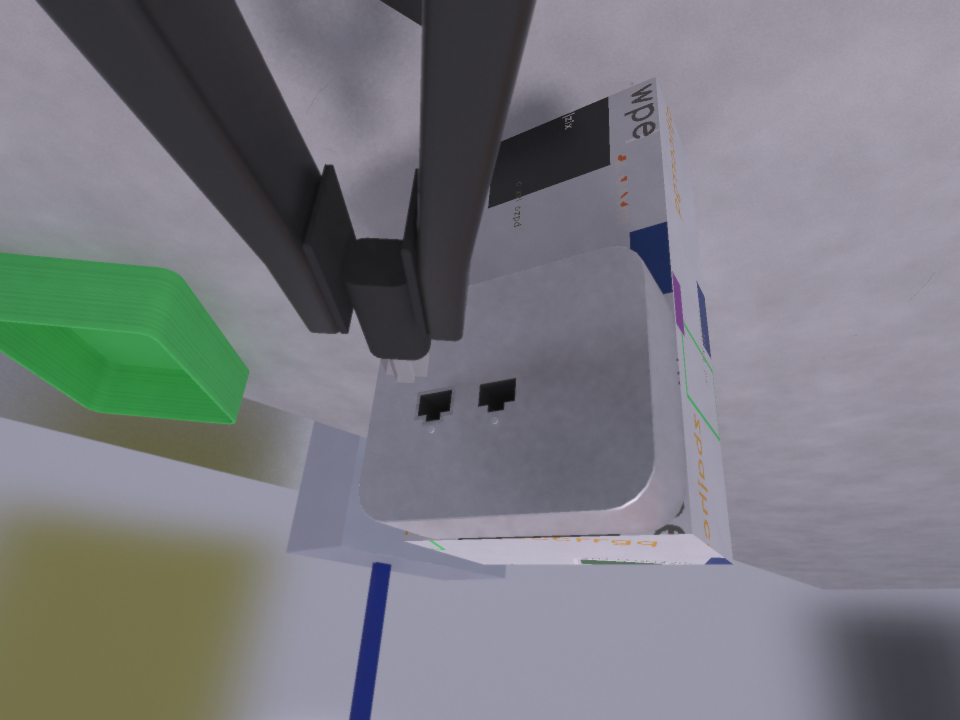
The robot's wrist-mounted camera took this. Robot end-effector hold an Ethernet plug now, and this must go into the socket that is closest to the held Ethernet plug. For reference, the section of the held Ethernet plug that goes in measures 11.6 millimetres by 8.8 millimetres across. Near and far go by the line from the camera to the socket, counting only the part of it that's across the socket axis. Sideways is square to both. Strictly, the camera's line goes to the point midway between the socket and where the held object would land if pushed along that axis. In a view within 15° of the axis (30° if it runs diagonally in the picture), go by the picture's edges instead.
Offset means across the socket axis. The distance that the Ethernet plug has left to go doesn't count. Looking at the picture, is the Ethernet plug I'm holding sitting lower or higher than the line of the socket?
higher

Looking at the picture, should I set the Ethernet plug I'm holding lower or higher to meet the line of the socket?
lower

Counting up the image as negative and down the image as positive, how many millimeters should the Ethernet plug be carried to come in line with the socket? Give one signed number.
+5 mm

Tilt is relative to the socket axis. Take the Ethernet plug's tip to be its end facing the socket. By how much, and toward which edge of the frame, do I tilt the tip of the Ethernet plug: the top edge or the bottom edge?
18° toward the top edge

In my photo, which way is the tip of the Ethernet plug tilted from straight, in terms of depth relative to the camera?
Away from the camera

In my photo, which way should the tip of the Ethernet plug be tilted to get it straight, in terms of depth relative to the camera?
Toward the camera

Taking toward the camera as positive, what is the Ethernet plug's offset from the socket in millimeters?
-3 mm
